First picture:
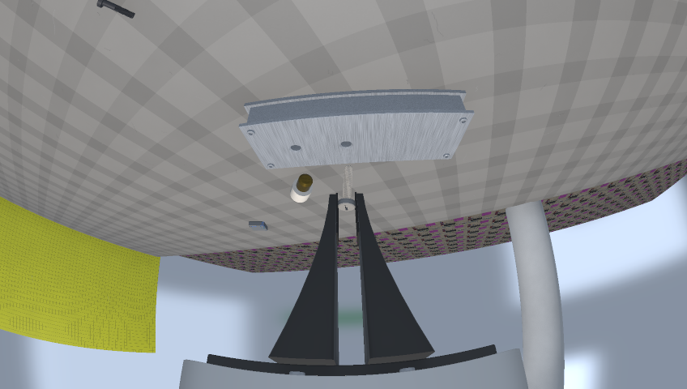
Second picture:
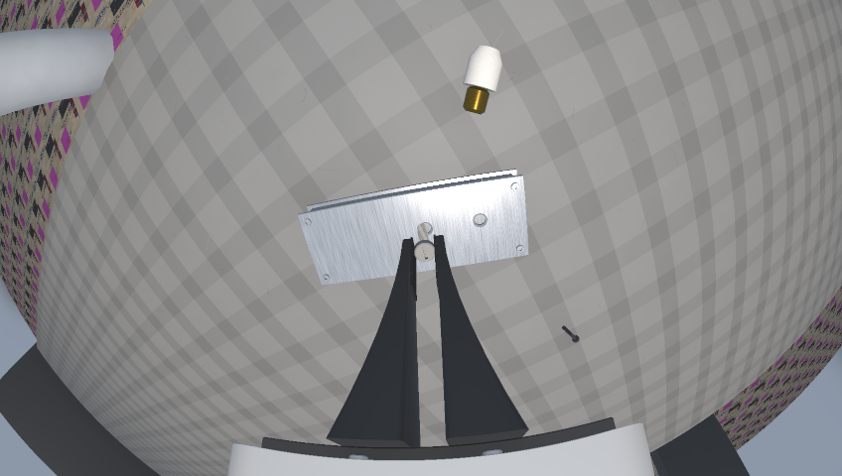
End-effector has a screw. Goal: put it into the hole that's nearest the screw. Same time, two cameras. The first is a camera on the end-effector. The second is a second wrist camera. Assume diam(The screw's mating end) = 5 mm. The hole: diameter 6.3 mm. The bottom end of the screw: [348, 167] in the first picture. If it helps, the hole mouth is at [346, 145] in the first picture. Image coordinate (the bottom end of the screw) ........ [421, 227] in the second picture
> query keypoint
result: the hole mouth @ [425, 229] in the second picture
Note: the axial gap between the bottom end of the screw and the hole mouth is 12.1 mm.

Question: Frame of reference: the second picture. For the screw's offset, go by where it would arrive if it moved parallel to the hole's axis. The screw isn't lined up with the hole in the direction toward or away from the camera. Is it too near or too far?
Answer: Too near
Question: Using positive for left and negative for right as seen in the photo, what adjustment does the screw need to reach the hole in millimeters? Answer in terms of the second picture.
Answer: -1.9 mm
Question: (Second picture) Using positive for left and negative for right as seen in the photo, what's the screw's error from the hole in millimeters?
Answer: +1.9 mm
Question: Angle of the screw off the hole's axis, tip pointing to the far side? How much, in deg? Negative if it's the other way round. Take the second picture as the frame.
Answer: -3
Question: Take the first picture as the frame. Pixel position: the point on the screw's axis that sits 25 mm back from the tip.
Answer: [346, 206]
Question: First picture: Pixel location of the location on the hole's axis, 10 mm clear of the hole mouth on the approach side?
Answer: [346, 159]
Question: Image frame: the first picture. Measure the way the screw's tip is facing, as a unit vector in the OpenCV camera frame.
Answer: [0.05, -0.88, 0.47]
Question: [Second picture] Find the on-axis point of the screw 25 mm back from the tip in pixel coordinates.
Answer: [425, 251]
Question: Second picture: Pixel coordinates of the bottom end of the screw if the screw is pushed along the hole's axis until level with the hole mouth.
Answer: [422, 219]
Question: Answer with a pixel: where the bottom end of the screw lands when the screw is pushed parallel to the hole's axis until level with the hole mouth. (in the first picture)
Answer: [347, 150]
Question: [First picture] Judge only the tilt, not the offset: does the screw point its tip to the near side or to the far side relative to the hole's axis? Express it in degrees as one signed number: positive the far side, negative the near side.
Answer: 4
